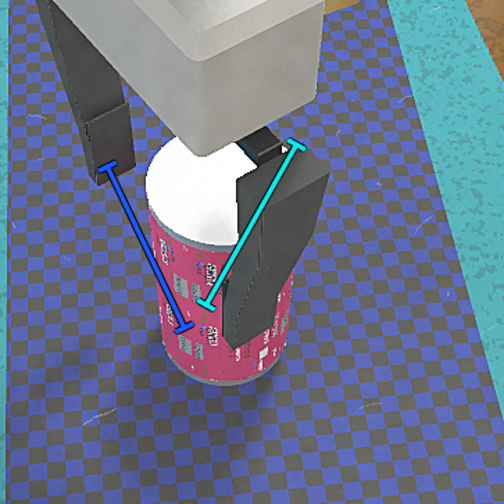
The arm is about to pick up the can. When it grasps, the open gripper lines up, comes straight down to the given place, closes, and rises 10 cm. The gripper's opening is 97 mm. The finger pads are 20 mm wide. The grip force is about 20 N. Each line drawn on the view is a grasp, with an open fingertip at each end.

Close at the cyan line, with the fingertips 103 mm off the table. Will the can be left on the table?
No
